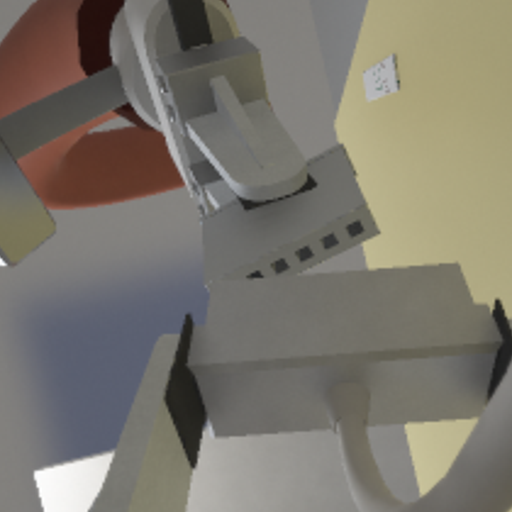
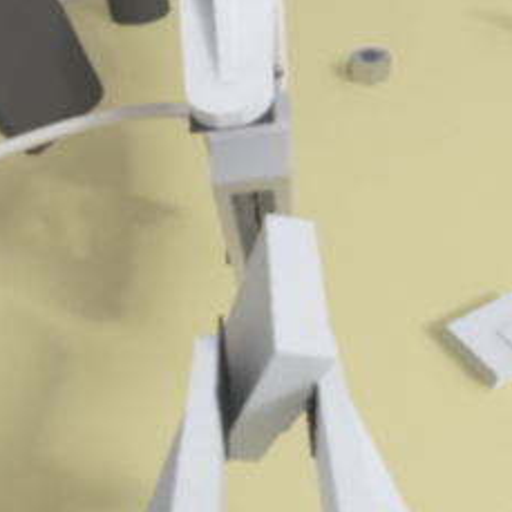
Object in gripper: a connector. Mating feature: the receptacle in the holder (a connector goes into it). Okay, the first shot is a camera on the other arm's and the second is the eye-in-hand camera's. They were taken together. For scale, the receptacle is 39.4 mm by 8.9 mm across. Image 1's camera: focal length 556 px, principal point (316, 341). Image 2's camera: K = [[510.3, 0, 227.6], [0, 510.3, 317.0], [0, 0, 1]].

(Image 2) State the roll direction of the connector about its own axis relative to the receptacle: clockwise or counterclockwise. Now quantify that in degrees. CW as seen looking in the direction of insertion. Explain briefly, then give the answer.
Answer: Across its leading end, its midline runs from (239, 284) to (279, 290)
Matched to the receptacle, that would run from (239, 289) to (280, 285)
So it's rolled about 22° clockwise
=> Clockwise, 22 degrees
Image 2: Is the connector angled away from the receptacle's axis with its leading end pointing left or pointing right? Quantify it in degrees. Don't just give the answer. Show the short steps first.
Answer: Leading end at (259, 287)
20 mm back along its center line: (263, 372)
If it were straight, that would be at (264, 378)
The difference has a component of 0.0 px right
At about 5.5 px/mm, that's 0.0 / 5.5 = 0.0 mm
Its rear end leans asin(0.0 / 20) = 0° that way
=> 0 degrees
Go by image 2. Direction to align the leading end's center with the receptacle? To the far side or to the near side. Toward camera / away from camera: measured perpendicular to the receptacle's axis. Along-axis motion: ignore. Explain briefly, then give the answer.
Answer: Image 2: leading end at (259, 287), receptacle at (261, 251)
Image 1: leading end at (292, 260), receptacle at (336, 304)
Let g be the gap along the axis, d the offset away from image 2's camera, and s the offset to the right in image 2
s ≈ -0.7 mm
In image 2 it looks 7.3 mm out along the axis: 0.8 g + 0.6 d = 7.3
In image 1 it looks -8.5 mm across the axis (right is positive): 1.0 d + 0.02 s = -8.5
Solving: g = 15.5 mm, d = -8.5 mm
=> Far side
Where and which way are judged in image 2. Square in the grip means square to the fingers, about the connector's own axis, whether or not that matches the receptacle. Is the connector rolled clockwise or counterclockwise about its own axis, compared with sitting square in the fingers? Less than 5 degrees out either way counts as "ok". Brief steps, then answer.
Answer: Across its leading end, its midline runs from (239, 284) to (279, 290)
Square in the fingers, that would run from (238, 288) to (280, 286)
So it's rolled about 18° clockwise
=> Clockwise
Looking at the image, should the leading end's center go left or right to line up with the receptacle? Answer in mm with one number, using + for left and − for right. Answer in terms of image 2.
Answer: -0.7
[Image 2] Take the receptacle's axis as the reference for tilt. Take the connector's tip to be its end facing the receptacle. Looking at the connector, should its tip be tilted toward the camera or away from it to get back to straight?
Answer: toward
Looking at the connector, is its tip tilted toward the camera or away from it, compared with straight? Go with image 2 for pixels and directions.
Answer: away
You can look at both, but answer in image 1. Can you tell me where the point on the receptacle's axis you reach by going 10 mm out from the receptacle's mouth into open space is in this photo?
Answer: (333, 273)
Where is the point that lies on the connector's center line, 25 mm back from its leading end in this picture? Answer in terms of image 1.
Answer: (279, 202)
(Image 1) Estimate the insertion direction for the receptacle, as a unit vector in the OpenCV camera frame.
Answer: [0.05, 0.69, -0.72]
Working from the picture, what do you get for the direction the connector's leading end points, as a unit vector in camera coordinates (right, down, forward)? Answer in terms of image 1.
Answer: [0.16, 0.67, -0.72]
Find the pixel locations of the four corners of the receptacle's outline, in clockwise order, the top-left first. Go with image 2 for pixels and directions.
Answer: (229, 194), (273, 189), (284, 294), (251, 297)
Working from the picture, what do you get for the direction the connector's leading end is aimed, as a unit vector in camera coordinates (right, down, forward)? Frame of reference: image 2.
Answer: [0.00, -0.80, 0.60]
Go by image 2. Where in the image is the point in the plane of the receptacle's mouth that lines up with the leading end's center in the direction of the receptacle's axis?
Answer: (256, 227)
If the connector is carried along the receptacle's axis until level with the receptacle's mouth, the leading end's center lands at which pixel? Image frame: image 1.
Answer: (293, 306)
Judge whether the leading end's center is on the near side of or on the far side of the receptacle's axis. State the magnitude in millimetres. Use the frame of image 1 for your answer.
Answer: 0.0 mm
